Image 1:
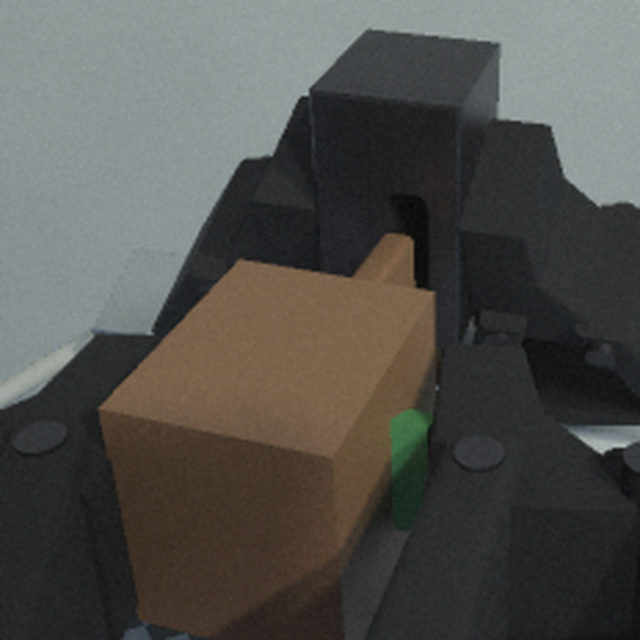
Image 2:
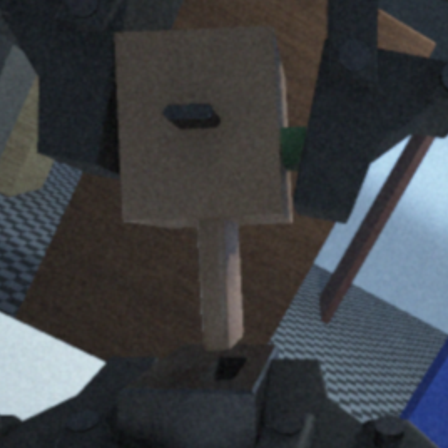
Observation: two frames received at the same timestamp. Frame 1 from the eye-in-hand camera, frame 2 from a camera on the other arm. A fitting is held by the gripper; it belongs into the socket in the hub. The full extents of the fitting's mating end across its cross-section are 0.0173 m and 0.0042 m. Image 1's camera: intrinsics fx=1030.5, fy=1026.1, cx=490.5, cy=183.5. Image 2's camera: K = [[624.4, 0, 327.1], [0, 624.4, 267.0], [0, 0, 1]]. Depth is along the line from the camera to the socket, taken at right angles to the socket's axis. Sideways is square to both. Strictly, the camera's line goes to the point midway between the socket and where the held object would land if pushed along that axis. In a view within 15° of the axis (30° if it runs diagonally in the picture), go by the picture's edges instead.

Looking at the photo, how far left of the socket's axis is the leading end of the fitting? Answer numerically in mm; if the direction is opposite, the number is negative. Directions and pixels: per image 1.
-1.3
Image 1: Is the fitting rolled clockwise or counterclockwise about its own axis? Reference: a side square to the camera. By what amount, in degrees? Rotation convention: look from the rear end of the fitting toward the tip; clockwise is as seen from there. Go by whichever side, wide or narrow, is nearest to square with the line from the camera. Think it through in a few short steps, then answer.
Across its tip, its midline runs from [386, 285] to [414, 290]
Square to the camera, that would run from [388, 279] to [412, 295]
So it's rolled about 29° counterclockwise
Answer: 29 deg counterclockwise
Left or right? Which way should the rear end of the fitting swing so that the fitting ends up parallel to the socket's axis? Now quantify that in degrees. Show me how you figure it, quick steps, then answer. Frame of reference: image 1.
Tip at [400, 287]
30 mm back along its center line: [306, 428]
If it were straight, that would be at [320, 437]
The difference has a component of 17.2 px left
At about 9.15 px/mm, that's 17.2 / 9.15 = 1.9 mm
Its rear end leans asin(1.9 / 30) = 4° that way, so its tip points right
Answer: 4 deg right
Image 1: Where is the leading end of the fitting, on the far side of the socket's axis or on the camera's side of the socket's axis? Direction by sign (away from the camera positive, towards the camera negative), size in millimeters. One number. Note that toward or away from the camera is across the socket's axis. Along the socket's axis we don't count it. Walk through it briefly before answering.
Image 1: tip at [400, 287], socket at [408, 254]
Image 2: tip at [224, 342], socket at [225, 367]
Let g be the gap along the axis, d the offset away from image 1's camera, and s the offset to the right in image 1
s ≈ 1.3 mm
In image 1 it looks 4.5 mm out along the axis: 0.59 g + 0.81 d - 0.01 s = 4.5
In image 2 it looks 4.1 mm out along the axis: 0.98 g - 0.18 d - 0.12 s = 4.1
Solving: g = 4.7 mm, d = 2.1 mm
Answer: 2.1
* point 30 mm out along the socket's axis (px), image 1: [331, 392]
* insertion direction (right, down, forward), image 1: [0.22, -0.46, 0.86]
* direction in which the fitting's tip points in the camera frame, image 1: [0.27, -0.43, 0.86]
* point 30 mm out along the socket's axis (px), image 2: [225, 193]
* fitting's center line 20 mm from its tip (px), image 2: [219, 224]
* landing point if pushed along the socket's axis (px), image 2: [224, 370]
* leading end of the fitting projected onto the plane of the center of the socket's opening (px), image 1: [410, 268]
